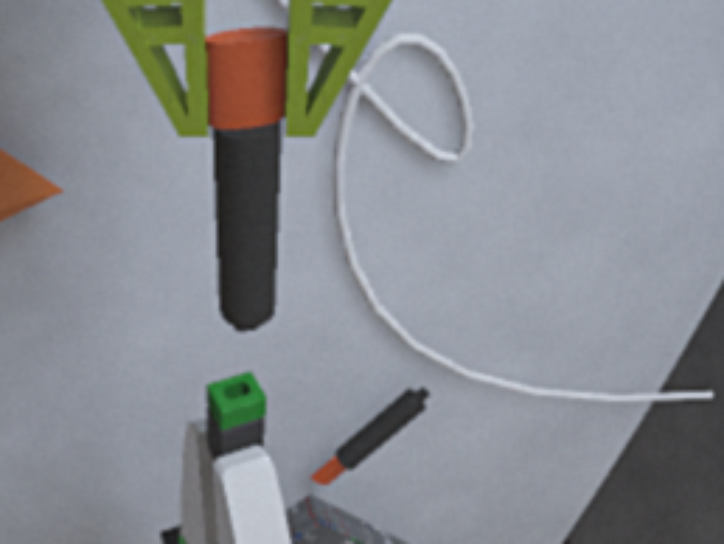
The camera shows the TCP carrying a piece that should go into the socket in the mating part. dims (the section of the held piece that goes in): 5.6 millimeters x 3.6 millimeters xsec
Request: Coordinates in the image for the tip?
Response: x=246, y=325

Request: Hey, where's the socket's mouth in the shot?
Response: x=236, y=390

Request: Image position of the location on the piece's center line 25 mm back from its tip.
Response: x=246, y=230

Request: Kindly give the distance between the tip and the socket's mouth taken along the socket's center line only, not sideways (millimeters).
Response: 20.1

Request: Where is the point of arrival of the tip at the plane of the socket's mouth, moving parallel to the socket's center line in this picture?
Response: x=244, y=391

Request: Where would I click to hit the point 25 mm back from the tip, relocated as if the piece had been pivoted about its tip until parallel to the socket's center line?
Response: x=251, y=225

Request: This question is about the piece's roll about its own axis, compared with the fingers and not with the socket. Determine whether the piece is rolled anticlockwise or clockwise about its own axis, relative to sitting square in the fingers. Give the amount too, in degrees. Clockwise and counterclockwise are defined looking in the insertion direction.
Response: Unclear from this view: somewhere between 12.0° clockwise and 22.0° anticlockwise. I'd look again from closer, or from another side.

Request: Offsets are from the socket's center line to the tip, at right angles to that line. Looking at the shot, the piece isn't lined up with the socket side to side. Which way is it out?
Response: Right

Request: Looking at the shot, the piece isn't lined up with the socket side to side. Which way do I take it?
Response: Left

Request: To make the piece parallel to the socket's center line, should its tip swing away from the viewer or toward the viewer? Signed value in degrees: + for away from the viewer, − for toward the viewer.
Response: -3.4

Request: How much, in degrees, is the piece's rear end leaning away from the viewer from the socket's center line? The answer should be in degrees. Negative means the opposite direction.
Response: -3.4

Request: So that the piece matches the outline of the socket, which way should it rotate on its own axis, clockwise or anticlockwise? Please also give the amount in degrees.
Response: Hard to tell from this view: probably between 1.0° anticlockwise and 35.0° anticlockwise. A closer look or another angle would help.

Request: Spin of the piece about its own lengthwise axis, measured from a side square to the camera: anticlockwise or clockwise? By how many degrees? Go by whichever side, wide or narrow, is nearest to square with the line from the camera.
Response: Hard to tell from this view: somewhere between 12.0° clockwise and 23.0° anticlockwise. I'd look again from closer, or from another side.

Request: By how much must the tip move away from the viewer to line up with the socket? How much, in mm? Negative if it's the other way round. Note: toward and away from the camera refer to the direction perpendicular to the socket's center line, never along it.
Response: +0.2
